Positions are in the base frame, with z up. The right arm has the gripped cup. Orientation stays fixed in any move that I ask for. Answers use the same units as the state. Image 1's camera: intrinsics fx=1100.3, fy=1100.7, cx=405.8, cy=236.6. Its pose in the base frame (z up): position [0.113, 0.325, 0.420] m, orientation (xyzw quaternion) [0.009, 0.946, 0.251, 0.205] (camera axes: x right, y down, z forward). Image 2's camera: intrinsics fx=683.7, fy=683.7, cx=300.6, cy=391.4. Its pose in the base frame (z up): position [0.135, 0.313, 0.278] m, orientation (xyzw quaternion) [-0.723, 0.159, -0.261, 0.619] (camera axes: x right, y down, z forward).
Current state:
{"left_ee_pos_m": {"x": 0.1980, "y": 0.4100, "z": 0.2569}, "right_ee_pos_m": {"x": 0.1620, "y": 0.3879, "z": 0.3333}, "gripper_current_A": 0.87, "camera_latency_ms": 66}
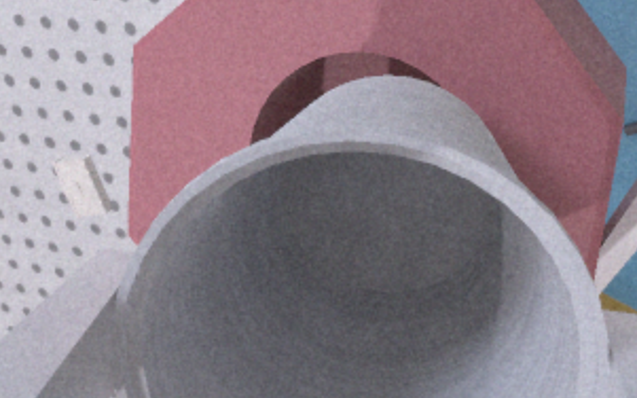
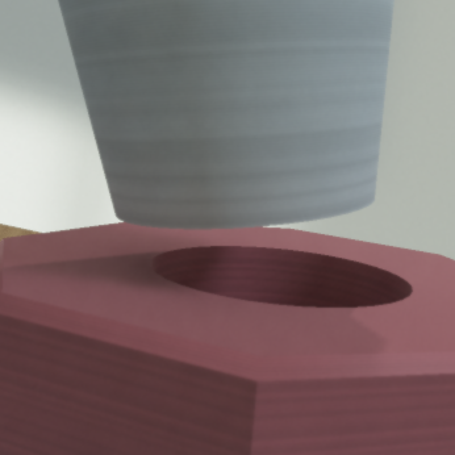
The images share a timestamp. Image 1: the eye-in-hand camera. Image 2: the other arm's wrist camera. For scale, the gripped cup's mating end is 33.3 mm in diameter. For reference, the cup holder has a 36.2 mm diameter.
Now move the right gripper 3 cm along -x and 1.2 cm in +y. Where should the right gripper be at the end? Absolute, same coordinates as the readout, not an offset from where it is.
{"x": 0.1320, "y": 0.3999, "z": 0.3333}
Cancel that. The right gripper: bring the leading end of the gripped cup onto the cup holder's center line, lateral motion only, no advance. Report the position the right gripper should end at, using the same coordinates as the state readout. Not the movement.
{"x": 0.1681, "y": 0.3872, "z": 0.3345}
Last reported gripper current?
0.87 A
